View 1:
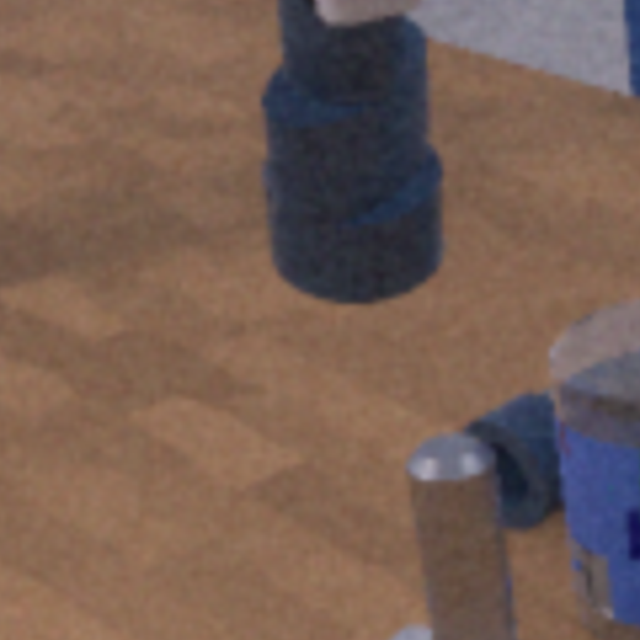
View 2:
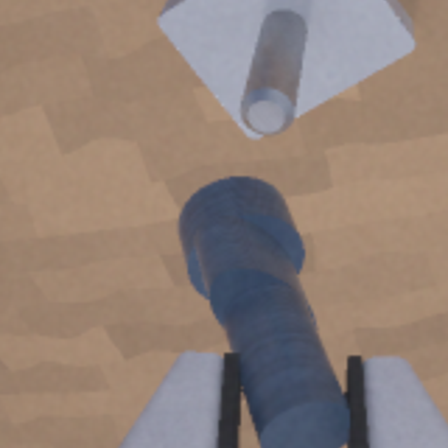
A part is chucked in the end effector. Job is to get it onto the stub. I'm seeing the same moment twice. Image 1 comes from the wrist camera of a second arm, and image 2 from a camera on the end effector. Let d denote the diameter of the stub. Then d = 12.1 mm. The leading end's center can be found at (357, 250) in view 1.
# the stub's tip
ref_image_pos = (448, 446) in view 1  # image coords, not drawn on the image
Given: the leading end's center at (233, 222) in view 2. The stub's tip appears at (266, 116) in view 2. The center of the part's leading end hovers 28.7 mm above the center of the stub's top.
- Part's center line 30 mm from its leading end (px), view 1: (344, 48)
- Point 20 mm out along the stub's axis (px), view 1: (429, 309)
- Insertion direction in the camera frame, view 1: [0.07, 0.86, 0.51]
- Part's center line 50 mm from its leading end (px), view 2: (300, 413)
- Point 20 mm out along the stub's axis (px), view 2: (256, 168)
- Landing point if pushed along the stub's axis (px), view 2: (250, 144)
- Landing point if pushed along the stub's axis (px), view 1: (389, 450)
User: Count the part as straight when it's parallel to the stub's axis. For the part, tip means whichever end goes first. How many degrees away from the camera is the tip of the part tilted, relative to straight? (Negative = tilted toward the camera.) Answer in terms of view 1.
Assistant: 18°
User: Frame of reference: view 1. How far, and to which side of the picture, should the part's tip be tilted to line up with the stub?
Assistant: 4° to the right
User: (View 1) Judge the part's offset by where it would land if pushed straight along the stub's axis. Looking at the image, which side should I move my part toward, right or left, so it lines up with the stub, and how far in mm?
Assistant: Right, 7.9 mm
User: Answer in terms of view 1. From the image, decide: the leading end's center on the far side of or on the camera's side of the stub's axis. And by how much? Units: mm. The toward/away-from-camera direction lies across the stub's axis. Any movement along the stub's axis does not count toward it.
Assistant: Far side, 1.4 mm
